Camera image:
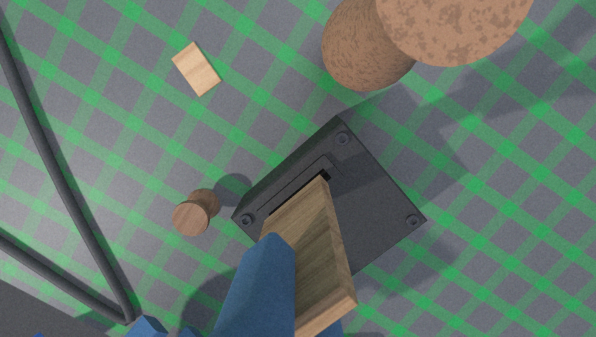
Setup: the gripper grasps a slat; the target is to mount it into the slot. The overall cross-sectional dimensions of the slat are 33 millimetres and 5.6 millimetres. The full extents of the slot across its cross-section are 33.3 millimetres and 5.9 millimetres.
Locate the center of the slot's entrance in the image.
(299, 196)
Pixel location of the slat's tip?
(295, 202)
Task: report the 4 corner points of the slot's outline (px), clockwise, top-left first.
(268, 214), (323, 168), (331, 177), (276, 223)
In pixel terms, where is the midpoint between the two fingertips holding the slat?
(289, 274)
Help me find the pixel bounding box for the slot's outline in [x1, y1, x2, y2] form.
[268, 168, 331, 223]
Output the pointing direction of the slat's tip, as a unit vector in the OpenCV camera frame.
[0.02, -0.25, 0.97]
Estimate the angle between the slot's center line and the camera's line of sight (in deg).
20°
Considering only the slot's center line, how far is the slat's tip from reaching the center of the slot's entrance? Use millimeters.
2.6 mm
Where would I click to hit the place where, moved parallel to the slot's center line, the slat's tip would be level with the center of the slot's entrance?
(295, 200)
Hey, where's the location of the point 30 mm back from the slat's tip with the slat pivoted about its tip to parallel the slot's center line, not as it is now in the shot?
(293, 231)
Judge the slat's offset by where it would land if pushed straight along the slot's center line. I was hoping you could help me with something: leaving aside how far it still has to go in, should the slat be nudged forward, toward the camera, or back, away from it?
forward
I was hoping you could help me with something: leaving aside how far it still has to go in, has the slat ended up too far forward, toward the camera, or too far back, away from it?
back
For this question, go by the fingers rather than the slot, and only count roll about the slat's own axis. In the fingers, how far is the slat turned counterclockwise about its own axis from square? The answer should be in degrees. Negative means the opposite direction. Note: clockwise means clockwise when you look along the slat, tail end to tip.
0
